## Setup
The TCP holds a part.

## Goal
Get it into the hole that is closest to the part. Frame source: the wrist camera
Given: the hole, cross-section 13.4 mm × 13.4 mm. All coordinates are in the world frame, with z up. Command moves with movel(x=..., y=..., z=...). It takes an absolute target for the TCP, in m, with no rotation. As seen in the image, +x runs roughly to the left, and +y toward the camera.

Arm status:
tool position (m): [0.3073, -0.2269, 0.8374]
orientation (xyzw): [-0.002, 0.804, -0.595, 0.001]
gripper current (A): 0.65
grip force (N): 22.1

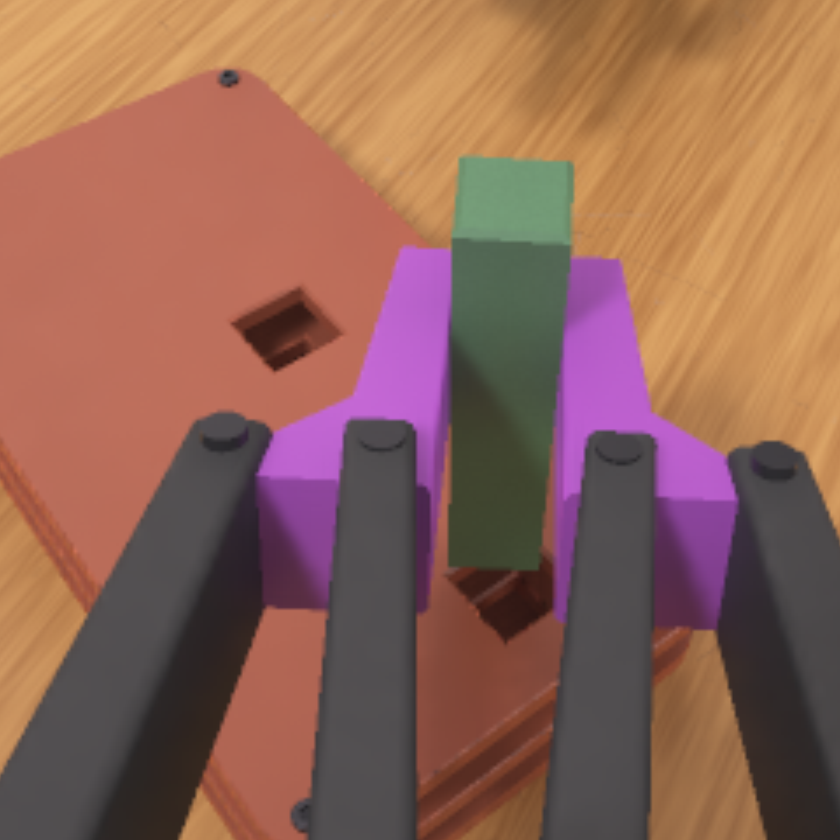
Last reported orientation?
[-0.002, 0.804, -0.595, 0.001]
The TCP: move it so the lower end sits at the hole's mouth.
movel(x=0.3044, y=-0.2240, z=0.8292)
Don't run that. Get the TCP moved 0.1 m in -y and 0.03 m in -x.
movel(x=0.2773, y=-0.3269, z=0.8374)
